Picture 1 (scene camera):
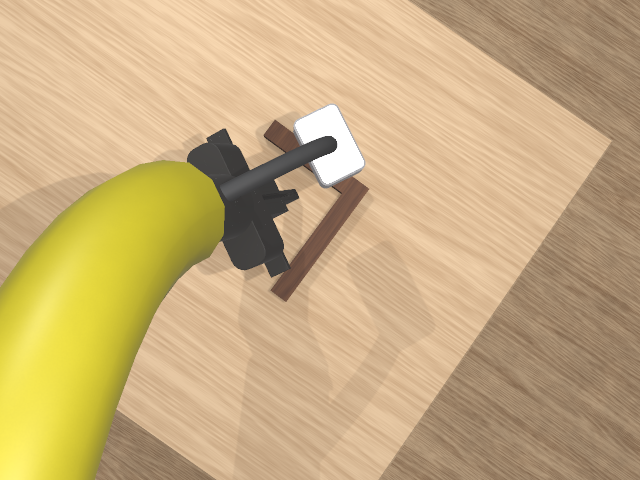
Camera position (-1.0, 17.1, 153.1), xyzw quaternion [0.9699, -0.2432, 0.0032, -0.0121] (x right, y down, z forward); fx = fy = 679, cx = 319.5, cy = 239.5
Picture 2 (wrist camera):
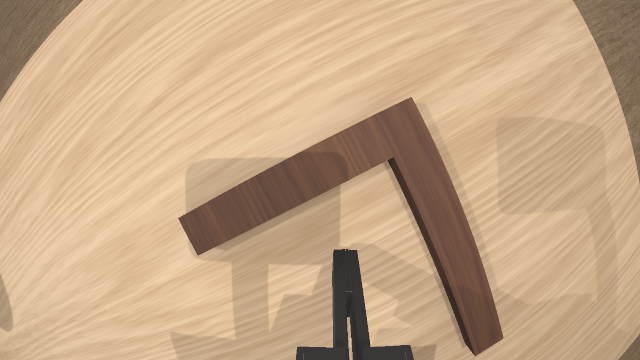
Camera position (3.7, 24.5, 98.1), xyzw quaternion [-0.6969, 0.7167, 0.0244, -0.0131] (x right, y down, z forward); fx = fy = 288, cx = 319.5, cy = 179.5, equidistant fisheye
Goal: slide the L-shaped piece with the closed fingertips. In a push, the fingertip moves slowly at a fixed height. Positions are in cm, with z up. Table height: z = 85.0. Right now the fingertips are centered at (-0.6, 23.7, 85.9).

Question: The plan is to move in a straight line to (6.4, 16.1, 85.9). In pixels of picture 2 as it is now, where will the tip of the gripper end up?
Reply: (494, 105)

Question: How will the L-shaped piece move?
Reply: It slides along with almost no turn.
